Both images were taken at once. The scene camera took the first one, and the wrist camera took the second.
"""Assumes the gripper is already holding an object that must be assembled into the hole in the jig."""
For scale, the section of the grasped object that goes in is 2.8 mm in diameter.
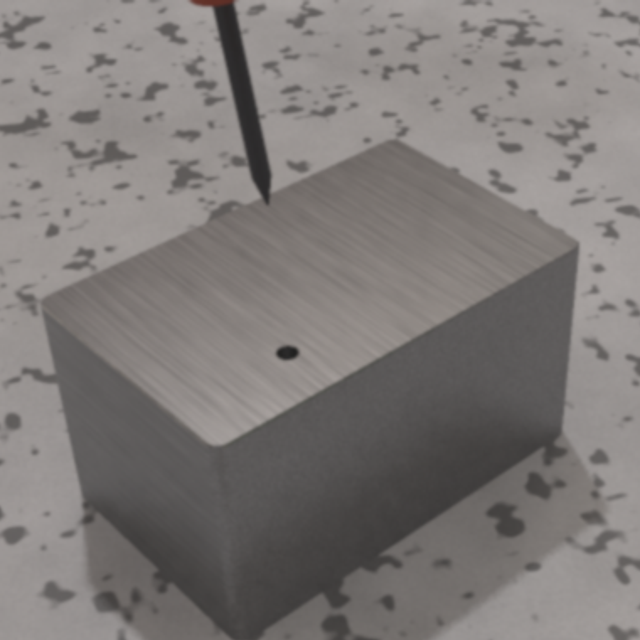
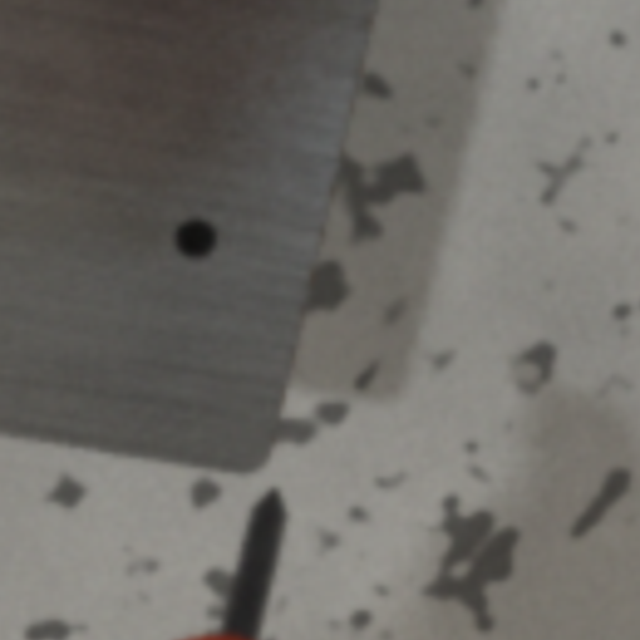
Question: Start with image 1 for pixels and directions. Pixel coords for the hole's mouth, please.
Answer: x=287, y=352
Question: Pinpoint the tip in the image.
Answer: x=267, y=204
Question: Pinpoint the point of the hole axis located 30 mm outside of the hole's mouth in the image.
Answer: x=275, y=186
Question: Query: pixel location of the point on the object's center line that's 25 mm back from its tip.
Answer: x=228, y=25
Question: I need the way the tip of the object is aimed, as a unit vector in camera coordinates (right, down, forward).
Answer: [0.14, 0.82, 0.56]
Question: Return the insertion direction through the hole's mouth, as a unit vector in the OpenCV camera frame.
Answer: [0.00, 0.76, 0.65]
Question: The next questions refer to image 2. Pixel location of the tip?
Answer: x=275, y=489
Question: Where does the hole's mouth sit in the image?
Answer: x=195, y=239
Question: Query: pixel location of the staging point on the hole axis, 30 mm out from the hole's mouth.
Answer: x=209, y=393
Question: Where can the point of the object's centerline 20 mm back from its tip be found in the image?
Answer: x=241, y=625
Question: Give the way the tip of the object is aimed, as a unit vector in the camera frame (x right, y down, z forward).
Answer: [0.18, -0.31, 0.93]
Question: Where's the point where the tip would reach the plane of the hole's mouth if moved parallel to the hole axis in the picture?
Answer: x=251, y=312
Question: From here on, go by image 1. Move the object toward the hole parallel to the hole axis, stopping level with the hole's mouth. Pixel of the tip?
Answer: x=282, y=388
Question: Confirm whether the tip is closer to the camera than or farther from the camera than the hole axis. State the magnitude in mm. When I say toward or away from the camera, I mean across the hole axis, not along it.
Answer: Closer, 8.4 mm
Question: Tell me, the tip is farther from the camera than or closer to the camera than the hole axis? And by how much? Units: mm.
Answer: Closer, 8.4 mm
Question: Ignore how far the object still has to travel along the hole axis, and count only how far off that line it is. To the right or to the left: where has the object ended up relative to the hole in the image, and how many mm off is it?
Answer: To the left, 1.2 mm
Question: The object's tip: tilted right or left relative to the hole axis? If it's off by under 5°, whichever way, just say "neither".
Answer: Right
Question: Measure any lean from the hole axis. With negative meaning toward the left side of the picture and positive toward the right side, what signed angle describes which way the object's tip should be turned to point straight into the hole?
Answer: -7°
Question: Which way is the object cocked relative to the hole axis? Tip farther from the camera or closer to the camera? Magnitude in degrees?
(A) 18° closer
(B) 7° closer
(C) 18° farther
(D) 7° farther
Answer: B
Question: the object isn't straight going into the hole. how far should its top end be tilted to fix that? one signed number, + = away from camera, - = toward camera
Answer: -7°
